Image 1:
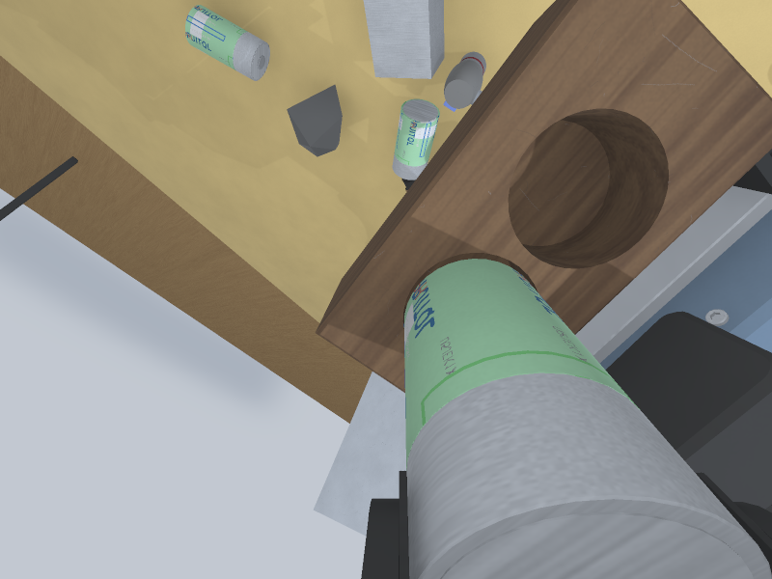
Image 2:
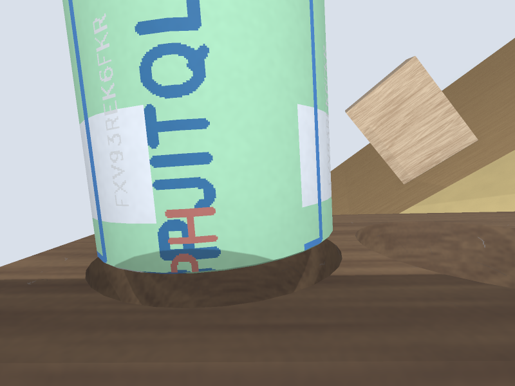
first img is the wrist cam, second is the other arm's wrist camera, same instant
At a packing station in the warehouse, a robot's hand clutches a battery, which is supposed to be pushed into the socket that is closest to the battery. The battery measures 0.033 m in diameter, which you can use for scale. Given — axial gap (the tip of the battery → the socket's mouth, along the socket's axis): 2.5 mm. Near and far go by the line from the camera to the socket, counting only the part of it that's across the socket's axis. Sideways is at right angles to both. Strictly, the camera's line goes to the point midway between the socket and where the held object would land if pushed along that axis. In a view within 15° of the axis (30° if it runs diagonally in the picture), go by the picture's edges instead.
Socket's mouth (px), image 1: (471, 319)
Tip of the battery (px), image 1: (470, 321)
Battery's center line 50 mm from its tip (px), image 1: (542, 512)
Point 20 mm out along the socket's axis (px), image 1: (489, 359)
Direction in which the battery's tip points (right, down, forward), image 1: [0.04, -0.38, 0.92]
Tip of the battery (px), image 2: (222, 229)
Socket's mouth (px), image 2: (222, 247)
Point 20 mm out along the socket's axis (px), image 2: (218, 114)
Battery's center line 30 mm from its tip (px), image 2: (205, 25)
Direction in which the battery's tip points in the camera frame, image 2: [0.07, 0.99, 0.10]
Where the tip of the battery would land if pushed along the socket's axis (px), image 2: (223, 245)
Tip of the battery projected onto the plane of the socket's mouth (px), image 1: (469, 317)

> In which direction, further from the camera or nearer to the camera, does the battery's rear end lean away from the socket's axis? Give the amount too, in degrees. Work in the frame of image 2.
Nearer, 1 degree

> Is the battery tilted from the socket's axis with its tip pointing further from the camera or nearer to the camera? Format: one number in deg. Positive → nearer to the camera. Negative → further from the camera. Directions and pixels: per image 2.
-1

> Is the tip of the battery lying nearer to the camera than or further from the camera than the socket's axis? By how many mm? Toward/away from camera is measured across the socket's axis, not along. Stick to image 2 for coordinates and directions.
Further, 0.8 mm

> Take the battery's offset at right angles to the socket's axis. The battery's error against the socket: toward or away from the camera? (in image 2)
Away
